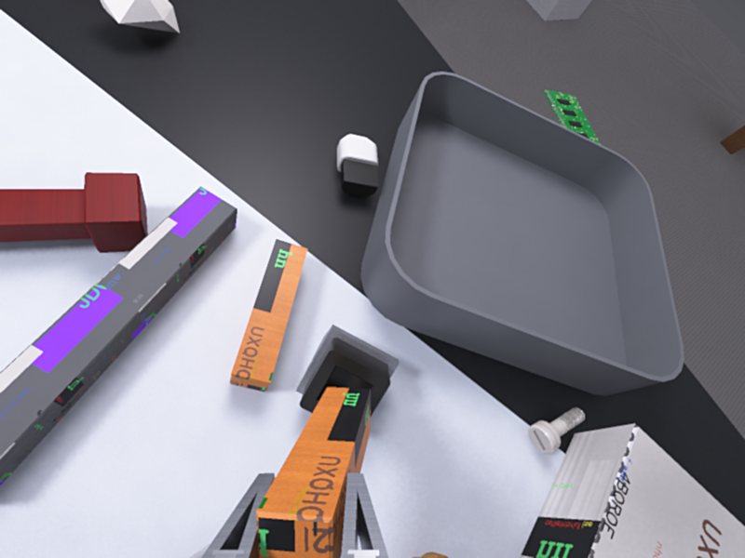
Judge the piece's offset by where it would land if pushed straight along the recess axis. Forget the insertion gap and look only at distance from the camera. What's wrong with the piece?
Too close to the camera.
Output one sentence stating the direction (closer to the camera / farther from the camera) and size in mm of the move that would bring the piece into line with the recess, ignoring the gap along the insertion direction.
Move it 3.0 mm farther from the camera.
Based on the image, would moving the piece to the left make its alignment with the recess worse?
No
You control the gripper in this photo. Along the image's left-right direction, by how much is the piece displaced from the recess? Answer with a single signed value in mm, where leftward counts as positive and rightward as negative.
-2.5 mm
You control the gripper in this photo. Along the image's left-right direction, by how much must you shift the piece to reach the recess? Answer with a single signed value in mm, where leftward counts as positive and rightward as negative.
+2.5 mm
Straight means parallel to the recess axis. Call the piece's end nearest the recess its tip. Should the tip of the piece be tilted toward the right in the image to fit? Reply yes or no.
no
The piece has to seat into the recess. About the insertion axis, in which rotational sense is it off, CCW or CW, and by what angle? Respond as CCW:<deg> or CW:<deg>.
CCW:29
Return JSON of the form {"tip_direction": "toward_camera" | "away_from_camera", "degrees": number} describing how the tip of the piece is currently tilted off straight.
{"tip_direction": "away_from_camera", "degrees": 3}
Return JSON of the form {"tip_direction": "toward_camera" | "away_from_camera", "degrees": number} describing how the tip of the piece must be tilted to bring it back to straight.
{"tip_direction": "toward_camera", "degrees": 3}
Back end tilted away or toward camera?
toward
